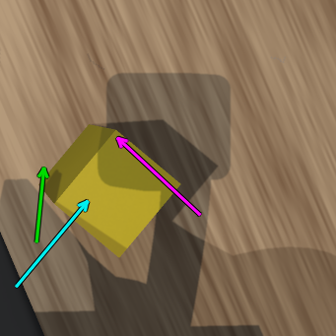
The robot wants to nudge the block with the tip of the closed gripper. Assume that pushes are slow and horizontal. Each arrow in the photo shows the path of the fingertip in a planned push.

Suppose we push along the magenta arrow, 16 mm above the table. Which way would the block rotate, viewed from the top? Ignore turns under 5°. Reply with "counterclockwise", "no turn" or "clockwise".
counterclockwise
